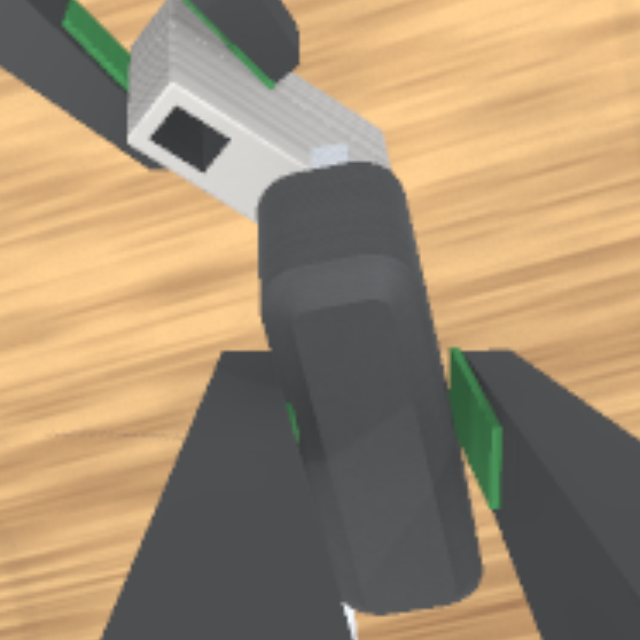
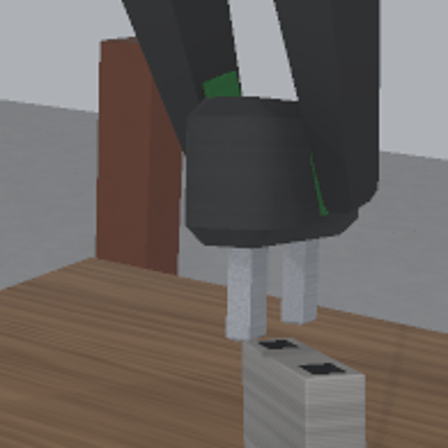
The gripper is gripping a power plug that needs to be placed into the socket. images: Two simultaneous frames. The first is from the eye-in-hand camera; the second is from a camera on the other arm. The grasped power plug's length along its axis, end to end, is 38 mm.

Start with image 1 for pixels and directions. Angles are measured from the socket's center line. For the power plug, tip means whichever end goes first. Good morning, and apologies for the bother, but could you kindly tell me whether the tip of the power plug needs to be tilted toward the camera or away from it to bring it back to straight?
Away
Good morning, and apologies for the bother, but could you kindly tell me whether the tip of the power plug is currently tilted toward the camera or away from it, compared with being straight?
Toward
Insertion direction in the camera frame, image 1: [0.02, -0.44, 0.90]
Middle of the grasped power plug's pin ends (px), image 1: [353, 247]
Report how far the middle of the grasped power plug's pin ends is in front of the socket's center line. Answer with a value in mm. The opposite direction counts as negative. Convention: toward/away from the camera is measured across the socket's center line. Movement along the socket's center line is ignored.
-8
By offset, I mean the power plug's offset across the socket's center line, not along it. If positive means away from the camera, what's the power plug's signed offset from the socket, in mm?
+8 mm
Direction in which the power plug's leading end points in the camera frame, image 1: [0.05, -0.47, 0.88]
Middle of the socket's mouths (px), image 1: [268, 188]
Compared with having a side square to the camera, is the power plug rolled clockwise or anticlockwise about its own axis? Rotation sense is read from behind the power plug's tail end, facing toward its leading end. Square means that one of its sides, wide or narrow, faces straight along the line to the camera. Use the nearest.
Anticlockwise
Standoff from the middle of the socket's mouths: 2 mm
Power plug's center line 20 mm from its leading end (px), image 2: [277, 210]
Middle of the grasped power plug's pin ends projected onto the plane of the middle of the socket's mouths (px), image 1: [351, 236]
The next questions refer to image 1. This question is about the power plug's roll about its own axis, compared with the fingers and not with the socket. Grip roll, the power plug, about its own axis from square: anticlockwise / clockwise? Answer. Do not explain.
Anticlockwise
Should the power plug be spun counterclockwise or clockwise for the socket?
Counterclockwise
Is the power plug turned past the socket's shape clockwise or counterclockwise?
clockwise
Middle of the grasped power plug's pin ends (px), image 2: [273, 330]
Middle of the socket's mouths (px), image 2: [298, 356]
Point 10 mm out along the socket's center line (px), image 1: [273, 233]
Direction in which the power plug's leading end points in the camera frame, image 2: [-0.02, 0.99, 0.11]
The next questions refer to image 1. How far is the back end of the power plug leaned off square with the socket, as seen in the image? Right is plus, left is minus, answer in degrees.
-2°
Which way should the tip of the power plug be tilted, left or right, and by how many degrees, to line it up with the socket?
Left, 2 degrees
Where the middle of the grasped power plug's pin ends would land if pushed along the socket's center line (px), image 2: [274, 344]
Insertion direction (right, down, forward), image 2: [0.03, 0.99, 0.12]
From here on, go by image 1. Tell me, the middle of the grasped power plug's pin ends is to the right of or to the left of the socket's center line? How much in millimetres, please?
Right, 9 mm
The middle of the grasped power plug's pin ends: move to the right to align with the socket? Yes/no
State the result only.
No
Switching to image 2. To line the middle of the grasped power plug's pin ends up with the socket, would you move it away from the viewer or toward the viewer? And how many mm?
Toward, 11 mm
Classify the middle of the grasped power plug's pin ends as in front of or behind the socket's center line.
Behind
